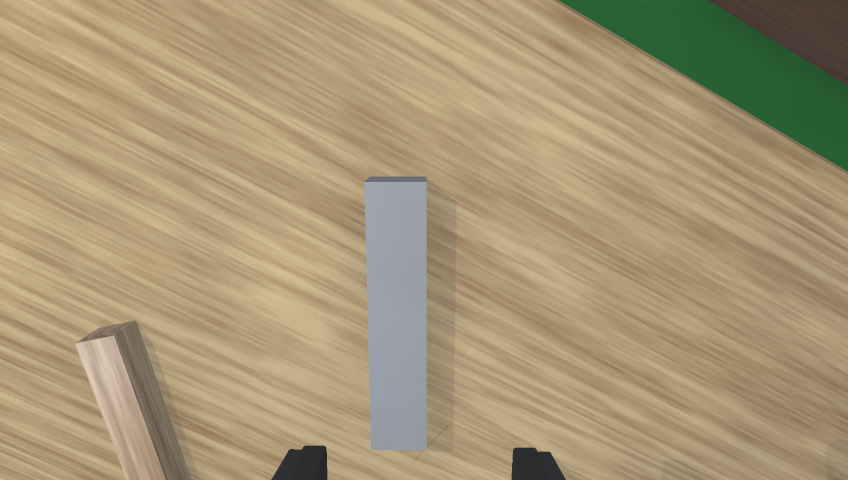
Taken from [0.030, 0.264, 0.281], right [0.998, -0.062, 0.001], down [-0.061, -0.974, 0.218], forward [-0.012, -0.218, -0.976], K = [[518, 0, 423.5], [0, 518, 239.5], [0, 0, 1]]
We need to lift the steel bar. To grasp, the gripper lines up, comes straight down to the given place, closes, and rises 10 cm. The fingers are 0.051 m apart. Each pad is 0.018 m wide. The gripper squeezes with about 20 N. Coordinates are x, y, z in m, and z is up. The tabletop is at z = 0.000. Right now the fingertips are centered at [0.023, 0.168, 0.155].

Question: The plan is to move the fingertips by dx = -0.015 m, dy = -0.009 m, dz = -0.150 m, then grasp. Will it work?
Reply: Yes

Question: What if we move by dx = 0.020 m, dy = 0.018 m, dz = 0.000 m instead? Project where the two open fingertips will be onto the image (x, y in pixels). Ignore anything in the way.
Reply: [396, 416] and [584, 418]

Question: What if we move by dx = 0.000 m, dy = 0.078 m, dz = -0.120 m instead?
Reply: [356, 163] and [464, 164]

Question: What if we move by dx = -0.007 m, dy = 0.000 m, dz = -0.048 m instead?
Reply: [331, 392] and [469, 394]

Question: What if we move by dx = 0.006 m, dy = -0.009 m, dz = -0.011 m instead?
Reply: [358, 477] and [526, 479]
